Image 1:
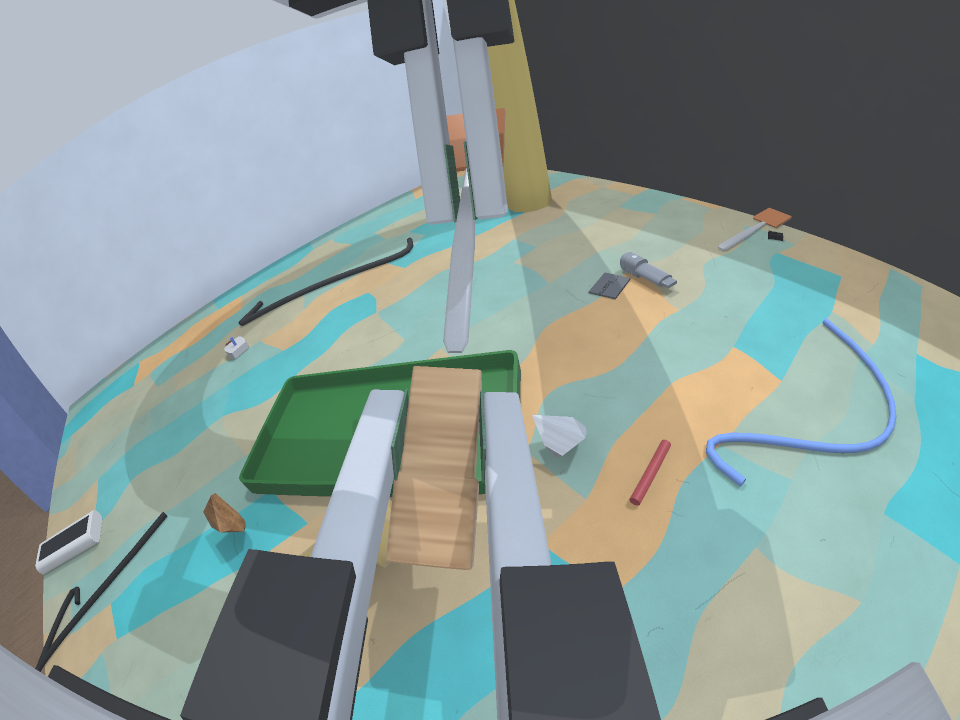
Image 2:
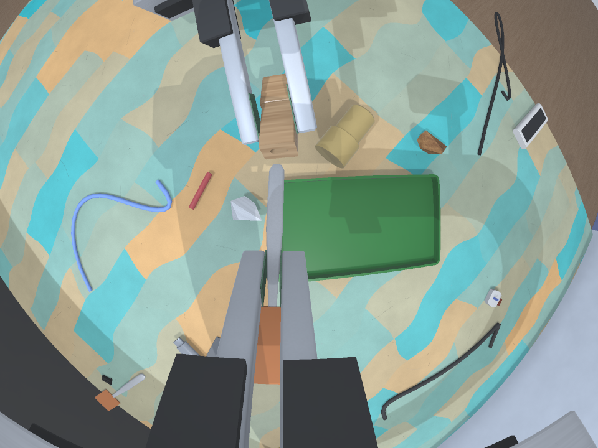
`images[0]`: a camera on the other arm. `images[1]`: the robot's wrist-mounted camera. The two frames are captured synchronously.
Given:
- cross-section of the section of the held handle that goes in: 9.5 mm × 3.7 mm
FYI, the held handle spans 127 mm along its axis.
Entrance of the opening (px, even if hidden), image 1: (448, 377)
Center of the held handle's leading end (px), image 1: (454, 352)
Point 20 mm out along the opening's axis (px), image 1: (454, 327)
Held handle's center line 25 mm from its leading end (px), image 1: (459, 290)
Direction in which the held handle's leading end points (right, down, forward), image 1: [-0.05, 0.95, -0.30]
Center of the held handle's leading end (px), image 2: (277, 165)
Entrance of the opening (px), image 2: (278, 151)
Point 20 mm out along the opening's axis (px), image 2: (278, 178)
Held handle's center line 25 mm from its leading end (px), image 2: (275, 199)
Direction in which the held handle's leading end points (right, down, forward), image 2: [0.00, -0.91, 0.41]
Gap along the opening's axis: 10.3 mm
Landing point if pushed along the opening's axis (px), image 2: (277, 151)
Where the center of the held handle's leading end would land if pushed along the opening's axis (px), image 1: (452, 378)
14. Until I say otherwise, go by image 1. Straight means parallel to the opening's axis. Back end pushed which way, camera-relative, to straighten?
Away from the camera.
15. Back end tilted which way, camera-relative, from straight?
Toward the camera.
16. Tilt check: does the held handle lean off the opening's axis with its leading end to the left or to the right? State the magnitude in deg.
Right, 1°
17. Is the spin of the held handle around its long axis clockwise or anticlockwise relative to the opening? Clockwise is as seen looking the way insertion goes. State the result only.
Clockwise
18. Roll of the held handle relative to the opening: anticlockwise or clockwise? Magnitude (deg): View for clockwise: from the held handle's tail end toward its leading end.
Clockwise, 12°
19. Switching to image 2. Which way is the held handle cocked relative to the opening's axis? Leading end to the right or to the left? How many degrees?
Right, 1°
